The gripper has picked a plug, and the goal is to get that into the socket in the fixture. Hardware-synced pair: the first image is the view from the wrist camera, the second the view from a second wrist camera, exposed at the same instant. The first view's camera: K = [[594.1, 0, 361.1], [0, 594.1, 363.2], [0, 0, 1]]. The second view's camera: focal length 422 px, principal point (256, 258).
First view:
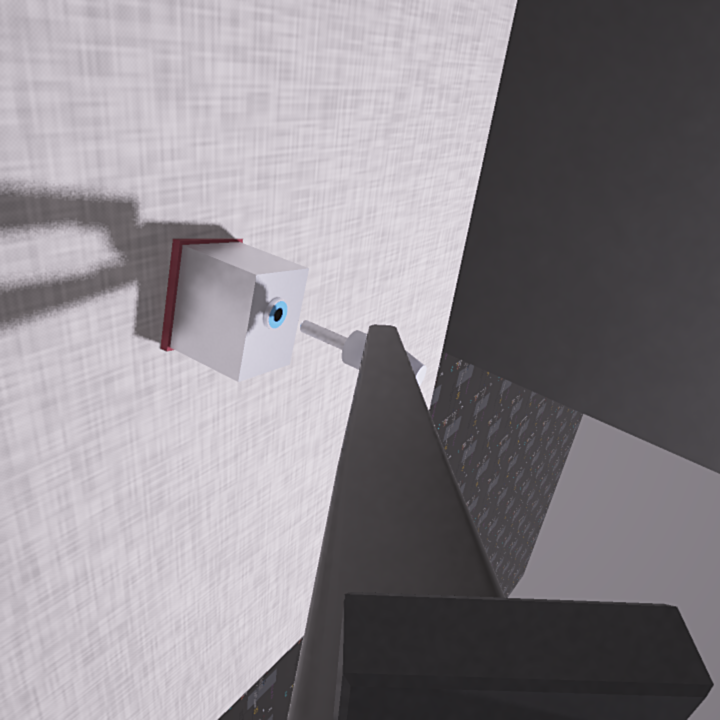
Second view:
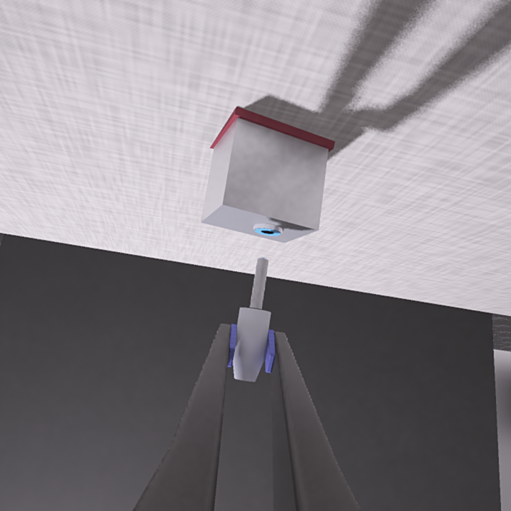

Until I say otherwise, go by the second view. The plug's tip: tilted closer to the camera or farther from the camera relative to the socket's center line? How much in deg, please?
0.0 degrees
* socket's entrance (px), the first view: (278, 314)
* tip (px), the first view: (302, 325)
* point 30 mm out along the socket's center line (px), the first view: (359, 349)
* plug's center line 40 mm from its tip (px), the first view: (418, 375)
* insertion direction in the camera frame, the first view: [-0.83, -0.37, 0.41]
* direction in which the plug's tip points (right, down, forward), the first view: [-0.83, -0.37, 0.41]
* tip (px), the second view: (263, 258)
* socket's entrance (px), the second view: (267, 232)
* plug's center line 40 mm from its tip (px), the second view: (245, 377)
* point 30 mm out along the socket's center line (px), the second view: (255, 318)
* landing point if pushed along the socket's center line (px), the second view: (267, 232)
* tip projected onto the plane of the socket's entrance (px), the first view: (278, 315)
